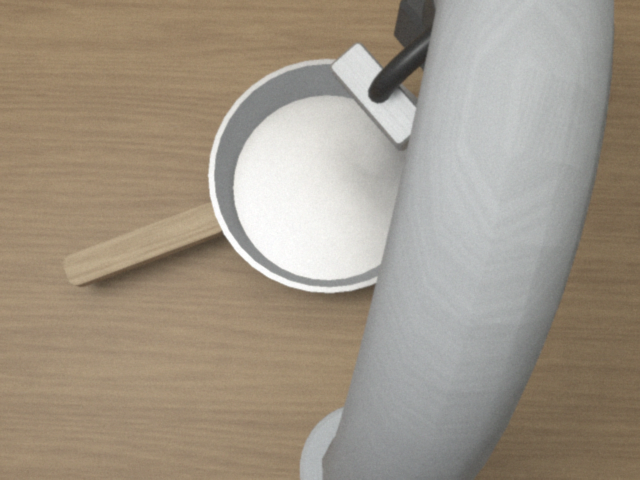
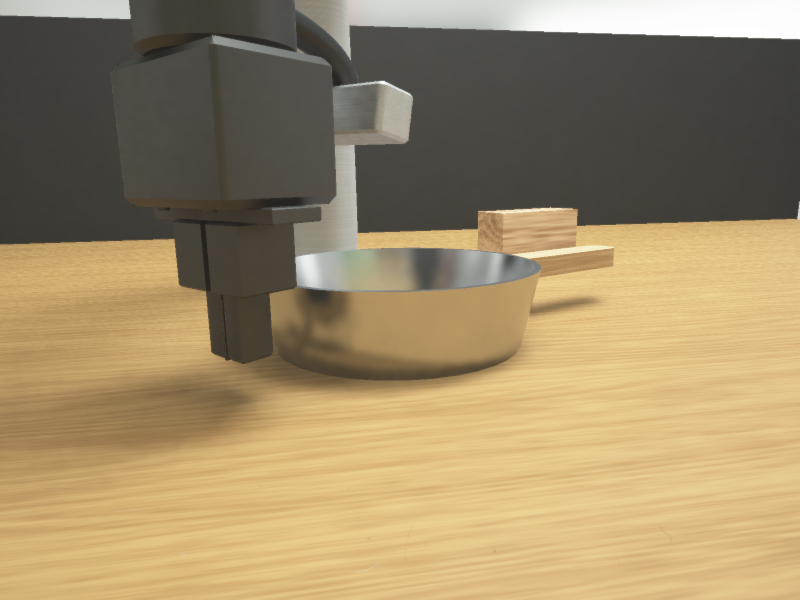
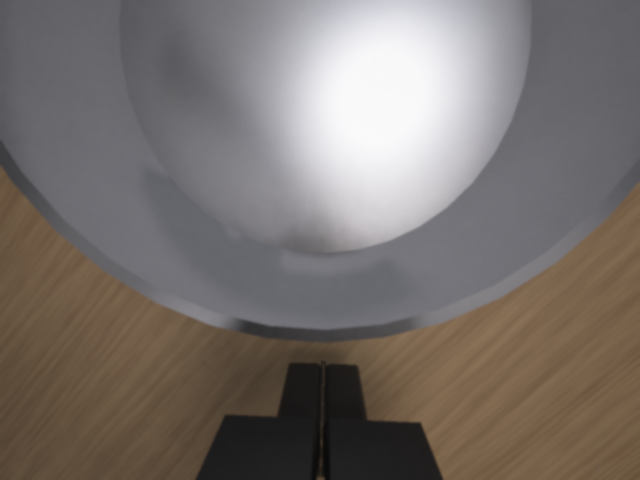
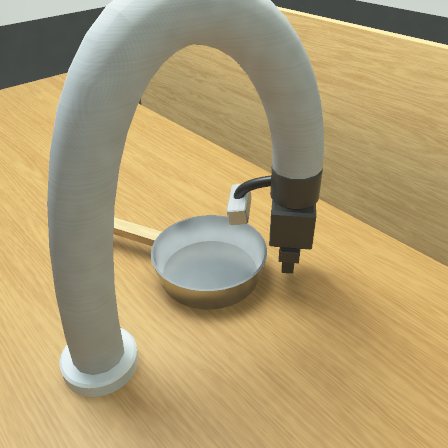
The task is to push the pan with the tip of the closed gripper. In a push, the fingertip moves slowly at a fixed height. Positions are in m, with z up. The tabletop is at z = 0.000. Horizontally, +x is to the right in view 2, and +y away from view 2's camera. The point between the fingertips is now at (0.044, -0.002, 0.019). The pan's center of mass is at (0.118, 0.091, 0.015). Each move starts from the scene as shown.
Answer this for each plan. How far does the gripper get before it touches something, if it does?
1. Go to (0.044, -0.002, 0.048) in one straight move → All the way
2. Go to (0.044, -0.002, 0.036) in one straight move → All the way
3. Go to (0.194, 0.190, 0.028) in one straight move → About 0.022 m
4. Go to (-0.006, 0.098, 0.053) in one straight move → All the way
